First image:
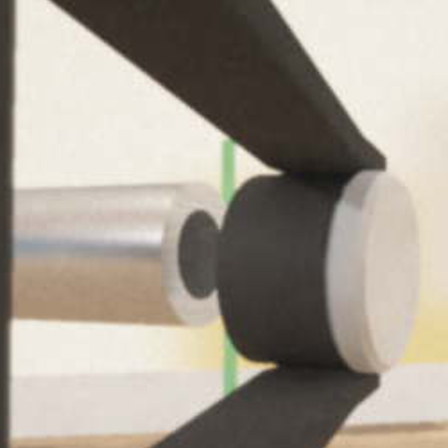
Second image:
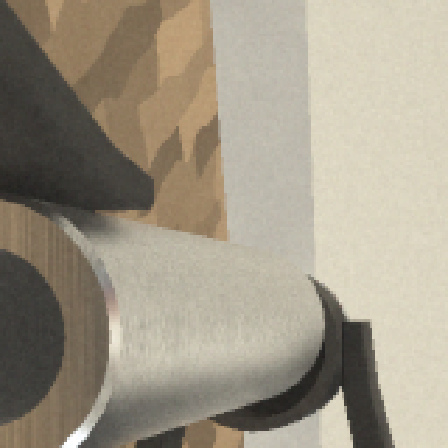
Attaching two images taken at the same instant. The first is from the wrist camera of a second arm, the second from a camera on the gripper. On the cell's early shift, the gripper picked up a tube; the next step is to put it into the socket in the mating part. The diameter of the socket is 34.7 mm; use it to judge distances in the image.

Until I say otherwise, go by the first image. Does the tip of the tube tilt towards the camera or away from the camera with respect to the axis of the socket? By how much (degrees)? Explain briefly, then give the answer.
Tip at (201, 254)
50 mm back along its center line: (30, 254)
If it were straight, that would be at (33, 251)
The difference has a component of 2.7 px towards the camera
At about 2.87 px/mm, that's 2.7 / 2.87 = 0.9 mm
Its back end leans asin(0.9 / 50) = 1° that way, so its tip points away from the camera
Final answer: Away, 1°
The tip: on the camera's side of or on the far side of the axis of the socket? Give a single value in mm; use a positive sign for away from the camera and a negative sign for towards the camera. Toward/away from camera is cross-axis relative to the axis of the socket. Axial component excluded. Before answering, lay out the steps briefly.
Tip at (201, 254), socket at (263, 269)
Gap along the axis ≈ 18.8 mm
Pushed straight in, it lands at (274, 256)
Its miss has a component of 10.5 px away from the camera
Scale that way ≈ 2.02 px/mm
Offset = 10.5 / 2.02 = 5.2 mm
Final answer: 5.2
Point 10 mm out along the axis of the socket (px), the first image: (223, 268)
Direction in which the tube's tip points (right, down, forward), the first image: [0.94, 0.02, -0.35]
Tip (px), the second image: (247, 324)
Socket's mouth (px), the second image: (252, 346)
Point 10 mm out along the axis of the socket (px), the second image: (243, 347)
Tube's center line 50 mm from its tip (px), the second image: (186, 327)
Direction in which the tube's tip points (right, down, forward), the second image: [0.37, -0.04, 0.93]
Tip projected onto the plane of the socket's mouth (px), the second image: (264, 325)
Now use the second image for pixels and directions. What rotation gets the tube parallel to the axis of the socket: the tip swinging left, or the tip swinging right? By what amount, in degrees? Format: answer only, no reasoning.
Left, 1°
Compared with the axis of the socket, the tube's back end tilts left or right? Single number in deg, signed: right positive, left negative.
-1
